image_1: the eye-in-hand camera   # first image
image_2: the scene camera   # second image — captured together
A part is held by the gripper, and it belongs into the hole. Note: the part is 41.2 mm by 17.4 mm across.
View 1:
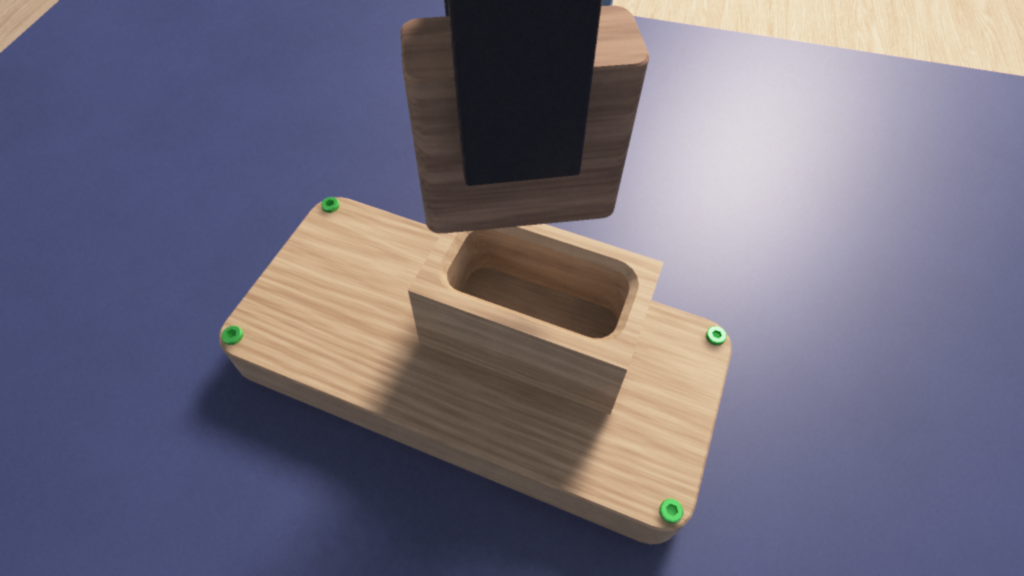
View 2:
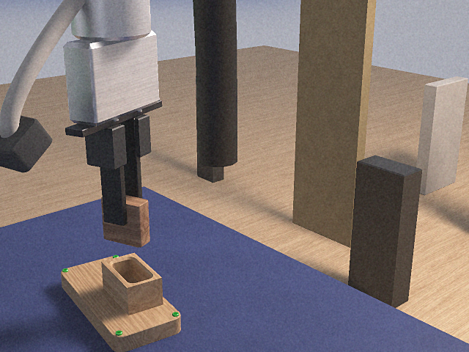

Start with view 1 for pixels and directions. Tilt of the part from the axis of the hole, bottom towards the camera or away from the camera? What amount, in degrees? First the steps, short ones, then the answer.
Bottom at (517, 196)
10 mm back along its center line: (518, 164)
If it were straight, that would be at (518, 164)
The difference has a component of 0.0 px towards the camera
At about 3.47 px/mm, that's 0.0 / 3.47 = 0.0 mm
Its rear end leans asin(0.0 / 10) = 0° that way
Final answer: 0°

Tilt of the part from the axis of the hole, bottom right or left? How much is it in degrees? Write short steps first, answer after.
Bottom at (517, 196)
10 mm back along its center line: (518, 164)
If it were straight, that would be at (518, 164)
The difference has a component of 0.0 px left
At about 4.8 px/mm, that's 0.0 / 4.8 = 0.0 mm
Its rear end leans asin(0.0 / 10) = 0° that way
Final answer: 0°

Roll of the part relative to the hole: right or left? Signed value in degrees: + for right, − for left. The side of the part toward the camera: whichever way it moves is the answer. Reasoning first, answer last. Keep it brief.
Across its bottom, its midline runs from (426, 205) to (606, 188)
Matched to the hole, that would run from (435, 171) to (604, 224)
So it's rolled about 30° right
Final answer: 30

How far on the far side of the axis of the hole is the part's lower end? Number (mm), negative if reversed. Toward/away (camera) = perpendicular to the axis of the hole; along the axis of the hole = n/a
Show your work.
View 1: bottom at (517, 196), hole at (538, 276)
View 2: bottom at (126, 239), hole at (130, 269)
Let g be the gap along the axis, d the offset away from view 1's camera, and s the offset to the right in view 1
s ≈ -6.0 mm
In view 1 it looks 17.1 mm out along the axis: 0.57 g + 0.82 d + 0.03 s = 17.1
In view 2 it looks 26.5 mm out along the axis: 0.88 g + 0.31 d - 0.35 s = 26.5
Solving: g = 26.9 mm, d = 2.4 mm
Final answer: 2.4
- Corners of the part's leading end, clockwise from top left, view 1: (424, 177), (598, 162), (614, 216), (428, 234)
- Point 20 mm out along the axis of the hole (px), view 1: (542, 226)
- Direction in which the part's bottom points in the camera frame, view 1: [-0.02, 0.55, 0.83]
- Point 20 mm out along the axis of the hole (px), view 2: (129, 249)
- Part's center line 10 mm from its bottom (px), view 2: (126, 229)
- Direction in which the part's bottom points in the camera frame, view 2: [0.00, 0.94, 0.35]
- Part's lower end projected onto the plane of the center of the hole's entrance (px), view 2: (128, 266)
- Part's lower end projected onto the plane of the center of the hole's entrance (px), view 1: (515, 267)
